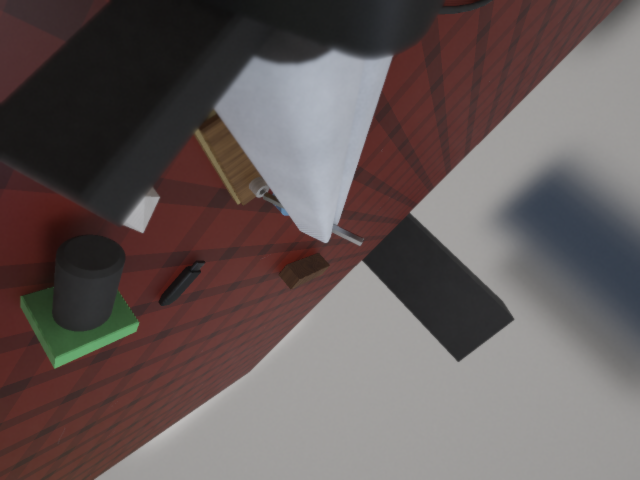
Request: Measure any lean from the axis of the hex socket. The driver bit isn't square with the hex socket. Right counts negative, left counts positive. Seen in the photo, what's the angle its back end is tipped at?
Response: -21.0°
